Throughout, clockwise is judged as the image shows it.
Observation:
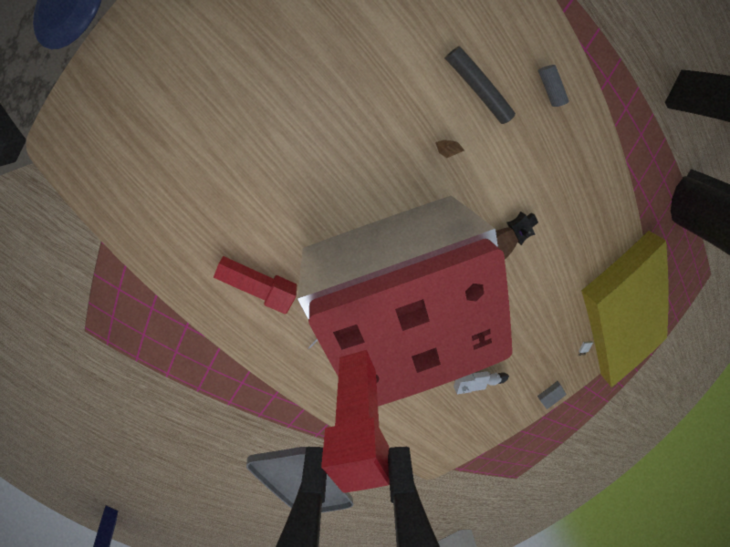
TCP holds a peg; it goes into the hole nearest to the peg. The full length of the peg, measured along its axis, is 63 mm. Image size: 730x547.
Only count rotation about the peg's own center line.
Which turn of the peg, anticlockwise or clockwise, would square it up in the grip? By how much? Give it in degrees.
Clockwise, 20°
